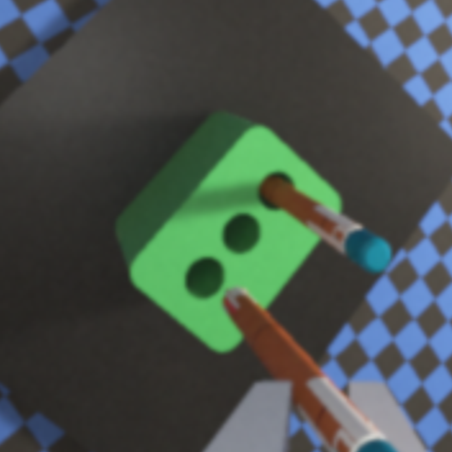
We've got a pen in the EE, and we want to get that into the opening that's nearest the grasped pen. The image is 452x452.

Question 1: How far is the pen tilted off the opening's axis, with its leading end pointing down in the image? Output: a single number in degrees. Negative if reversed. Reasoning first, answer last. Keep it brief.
Leading end at [226, 290]
50 mm back along its center line: [271, 343]
If it were straight, that would be at [277, 362]
The difference has a component of 19.6 px up in the image
At about 4.84 px/mm, that's 19.6 / 4.84 = 4.0 mm
Its rear end leans asin(4.0 / 50) = 5° that way, so its leading end points down in the image
Final answer: 5

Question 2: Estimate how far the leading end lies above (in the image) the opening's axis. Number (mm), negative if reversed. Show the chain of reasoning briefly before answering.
Leading end at [226, 290], opening at [205, 277]
Gap along the axis ≈ 17.8 mm
Pushed straight in, it lands at [213, 272]
Its miss has a component of 4.5 px up in the image
Scale that way ≈ 3.44 px/mm
Offset = 4.5 / 3.44 = 1.3 mm
Final answer: 1.3

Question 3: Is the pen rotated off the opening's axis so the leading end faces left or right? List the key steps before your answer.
Leading end at [226, 290]
50 mm back along its center line: [271, 343]
If it were straight, that would be at [277, 362]
The difference has a component of 6.5 px left
At about 4.54 px/mm, that's 6.5 / 4.54 = 1.4 mm
Its rear end leans asin(1.4 / 50) = 2° that way, so its leading end points right
Final answer: right
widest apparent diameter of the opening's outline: 45 px
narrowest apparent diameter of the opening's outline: 38 px
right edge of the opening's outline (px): [225, 275]
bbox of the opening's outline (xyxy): [184, 256, 225, 299]
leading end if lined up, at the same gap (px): [217, 296]
